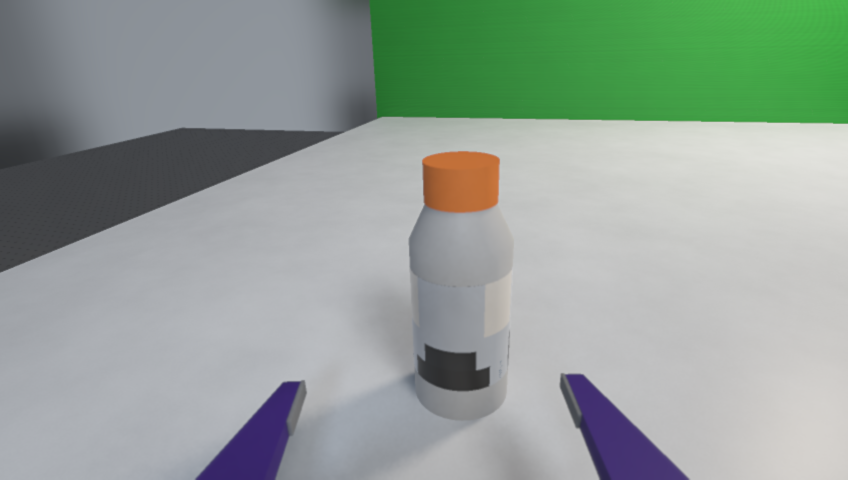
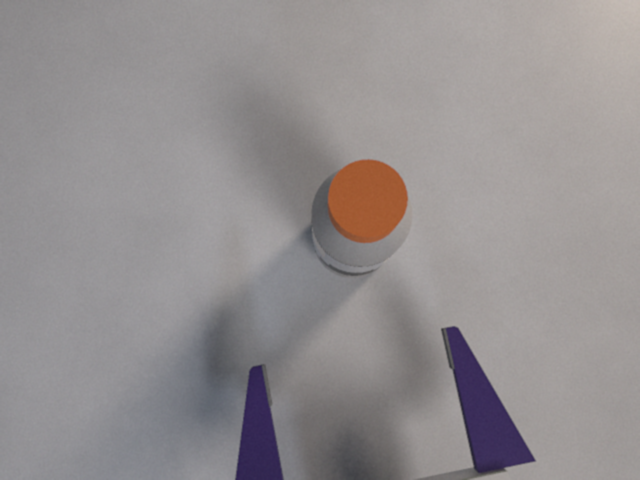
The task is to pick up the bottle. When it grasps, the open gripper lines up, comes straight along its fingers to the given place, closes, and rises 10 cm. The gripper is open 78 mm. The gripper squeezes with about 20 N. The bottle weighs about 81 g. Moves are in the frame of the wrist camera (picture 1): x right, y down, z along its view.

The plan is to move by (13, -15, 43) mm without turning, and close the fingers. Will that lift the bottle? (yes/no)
yes

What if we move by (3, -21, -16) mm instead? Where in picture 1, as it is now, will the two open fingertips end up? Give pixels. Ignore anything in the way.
(303, 329) and (589, 321)

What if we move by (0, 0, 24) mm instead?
(322, 365) and (540, 359)

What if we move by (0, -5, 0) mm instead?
(305, 369) and (558, 362)

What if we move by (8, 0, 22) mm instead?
(343, 367) and (564, 361)
